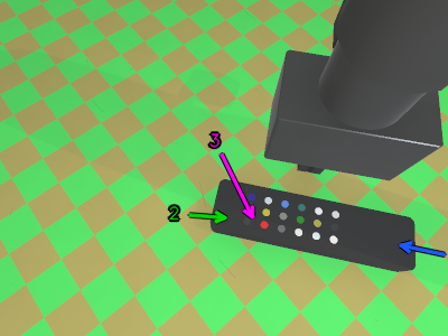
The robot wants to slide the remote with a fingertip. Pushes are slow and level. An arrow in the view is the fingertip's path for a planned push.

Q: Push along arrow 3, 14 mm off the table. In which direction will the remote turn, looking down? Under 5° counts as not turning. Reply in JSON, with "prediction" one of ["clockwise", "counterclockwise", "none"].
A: {"prediction": "counterclockwise"}
